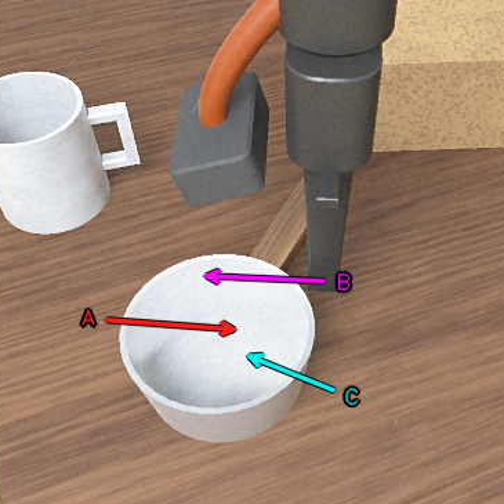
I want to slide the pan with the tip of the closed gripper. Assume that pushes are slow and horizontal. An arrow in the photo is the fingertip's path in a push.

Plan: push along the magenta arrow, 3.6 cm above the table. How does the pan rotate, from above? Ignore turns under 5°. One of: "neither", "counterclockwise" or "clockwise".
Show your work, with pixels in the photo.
The push goes from (323, 281) to (207, 276).
In the photo, it goes mostly left.
The center of mass is at (229, 345). Projected to the push's height, it's at (227, 330).
The push's line passes above the center of mass.
Pushing left, above the center of mass, turns it counterclockwise.
Answer: counterclockwise
